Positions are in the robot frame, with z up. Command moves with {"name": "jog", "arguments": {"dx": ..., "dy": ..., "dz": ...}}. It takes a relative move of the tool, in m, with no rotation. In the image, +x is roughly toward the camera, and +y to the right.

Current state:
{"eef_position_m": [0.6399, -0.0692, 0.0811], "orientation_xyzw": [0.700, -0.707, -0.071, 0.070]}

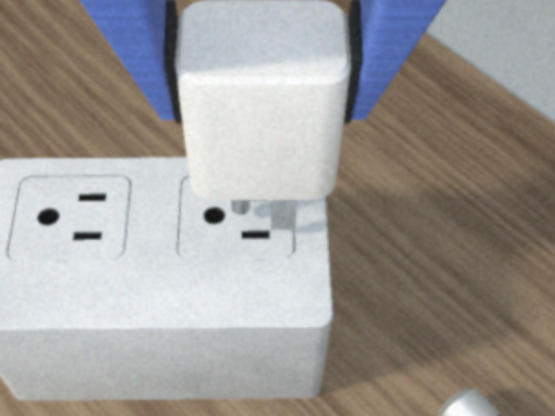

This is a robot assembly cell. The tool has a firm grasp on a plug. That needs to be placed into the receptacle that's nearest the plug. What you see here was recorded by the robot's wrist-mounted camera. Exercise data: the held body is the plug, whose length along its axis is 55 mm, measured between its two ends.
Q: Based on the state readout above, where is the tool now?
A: [0.6399, -0.0692, 0.0811]
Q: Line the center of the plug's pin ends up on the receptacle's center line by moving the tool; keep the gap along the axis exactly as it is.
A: {"name": "jog", "arguments": {"dx": -0.0007, "dy": -0.0071, "dz": 0.0000}}
